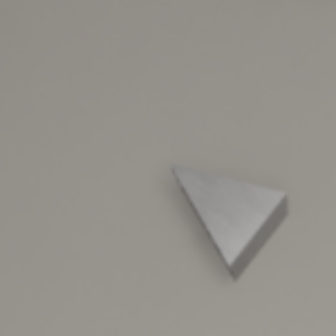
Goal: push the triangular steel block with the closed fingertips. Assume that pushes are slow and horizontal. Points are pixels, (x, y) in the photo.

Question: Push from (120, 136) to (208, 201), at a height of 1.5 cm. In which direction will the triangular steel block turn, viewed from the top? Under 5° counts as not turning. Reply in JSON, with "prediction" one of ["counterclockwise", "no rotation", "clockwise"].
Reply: {"prediction": "no rotation"}

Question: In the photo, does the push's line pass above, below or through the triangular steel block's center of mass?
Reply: Through it

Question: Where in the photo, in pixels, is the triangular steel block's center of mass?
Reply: (231, 217)

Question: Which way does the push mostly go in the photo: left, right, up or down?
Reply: right
